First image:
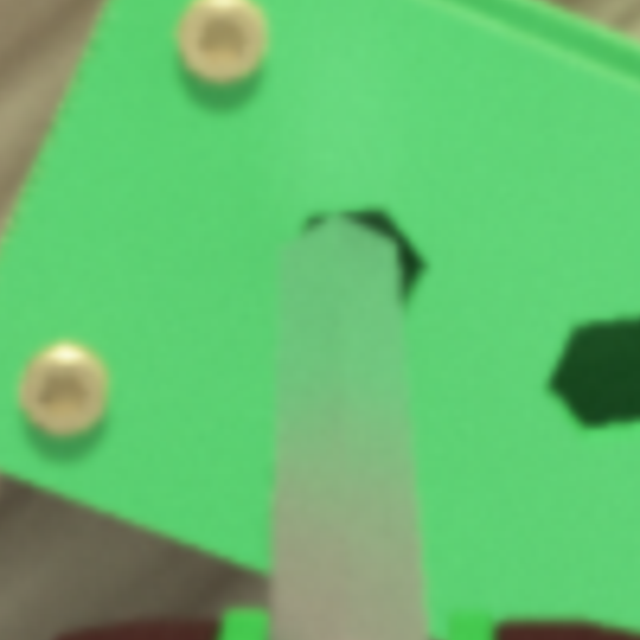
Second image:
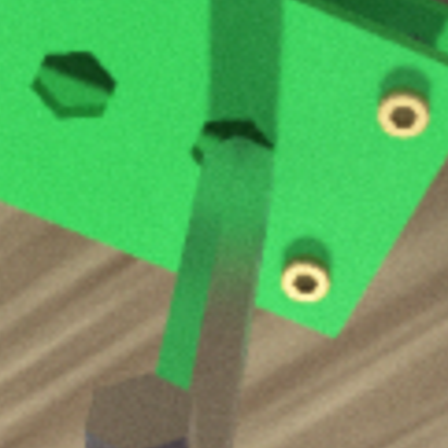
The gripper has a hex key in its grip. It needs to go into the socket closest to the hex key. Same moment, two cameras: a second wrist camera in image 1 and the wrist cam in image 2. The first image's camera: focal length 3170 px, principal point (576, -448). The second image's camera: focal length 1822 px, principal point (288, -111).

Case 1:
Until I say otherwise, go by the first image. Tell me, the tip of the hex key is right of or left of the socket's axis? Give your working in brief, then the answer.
Tip at (338, 275), socket at (353, 274)
Gap along the axis ≈ 1.3 mm
Pushed straight in, it lands at (338, 266)
Its miss has a component of 14.8 px left
Scale that way ≈ 19.41 px/mm
Offset = 14.8 / 19.41 = 0.8 mm
Final answer: Left

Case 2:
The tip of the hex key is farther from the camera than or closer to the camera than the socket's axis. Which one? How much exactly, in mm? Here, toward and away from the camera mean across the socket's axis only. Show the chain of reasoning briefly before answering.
The first image: tip at (338, 275), socket at (353, 274)
The second image: tip at (240, 164), socket at (232, 152)
Let g be the gap along the axis, d the offset away from the first image's camera, and s the offset to the right in the first image
s ≈ -0.8 mm
In the first image it looks 0.0 mm out along the axis: 0.35 g + 0.94 d + 0.01 s = 0.0
In the second image it looks 1.0 mm out along the axis: 0.58 g - 0.8 d + 0.16 s = 1.0
Solving: g = 1.3 mm, d = -0.5 mm
Final answer: Closer, 0.5 mm
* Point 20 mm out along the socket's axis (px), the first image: (359, 430)
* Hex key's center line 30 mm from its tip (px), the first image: (345, 529)
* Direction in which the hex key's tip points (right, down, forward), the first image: [-0.08, -0.13, 0.99]
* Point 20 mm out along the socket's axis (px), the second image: (204, 297)
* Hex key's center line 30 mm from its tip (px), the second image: (195, 402)
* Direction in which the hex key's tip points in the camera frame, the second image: [0.08, -0.44, 0.89]
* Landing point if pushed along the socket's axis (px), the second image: (241, 156)
